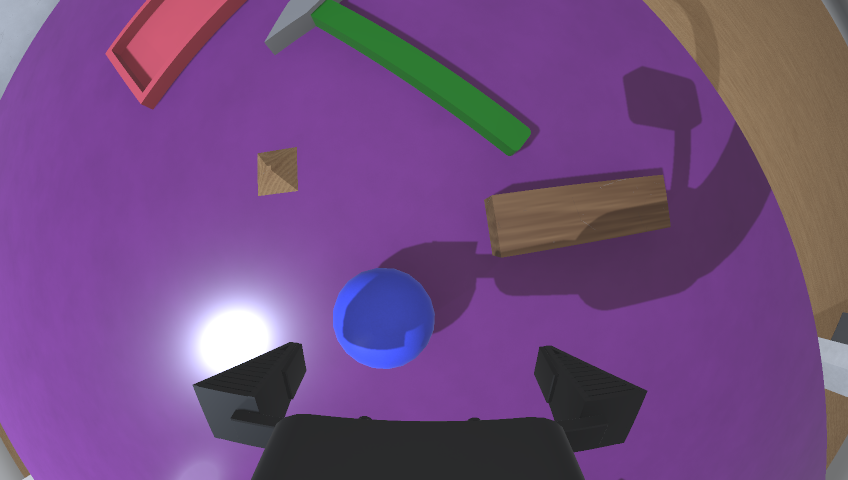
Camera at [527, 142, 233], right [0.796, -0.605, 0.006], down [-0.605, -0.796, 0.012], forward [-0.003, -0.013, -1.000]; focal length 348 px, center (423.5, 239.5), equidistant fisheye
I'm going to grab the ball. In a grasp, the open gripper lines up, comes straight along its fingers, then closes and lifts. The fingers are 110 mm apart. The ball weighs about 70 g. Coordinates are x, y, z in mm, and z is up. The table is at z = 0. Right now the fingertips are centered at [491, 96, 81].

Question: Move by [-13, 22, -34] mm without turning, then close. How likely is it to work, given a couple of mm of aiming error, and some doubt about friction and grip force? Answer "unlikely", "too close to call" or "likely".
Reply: too close to call
